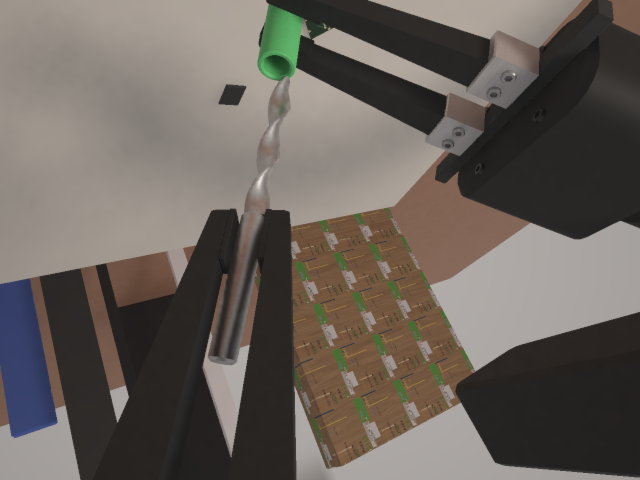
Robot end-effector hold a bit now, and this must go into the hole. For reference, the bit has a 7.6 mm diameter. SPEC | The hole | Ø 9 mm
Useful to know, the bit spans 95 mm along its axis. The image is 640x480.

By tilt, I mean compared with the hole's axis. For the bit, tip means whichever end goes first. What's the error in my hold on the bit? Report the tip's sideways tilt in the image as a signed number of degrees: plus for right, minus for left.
3°

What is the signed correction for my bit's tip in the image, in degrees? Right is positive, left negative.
-3°

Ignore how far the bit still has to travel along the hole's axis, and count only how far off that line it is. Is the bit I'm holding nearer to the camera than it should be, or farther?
It's farther than it should be.

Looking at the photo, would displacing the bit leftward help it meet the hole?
Yes

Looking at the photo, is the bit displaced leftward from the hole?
No

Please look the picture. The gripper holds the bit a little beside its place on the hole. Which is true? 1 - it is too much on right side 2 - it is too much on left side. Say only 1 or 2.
1
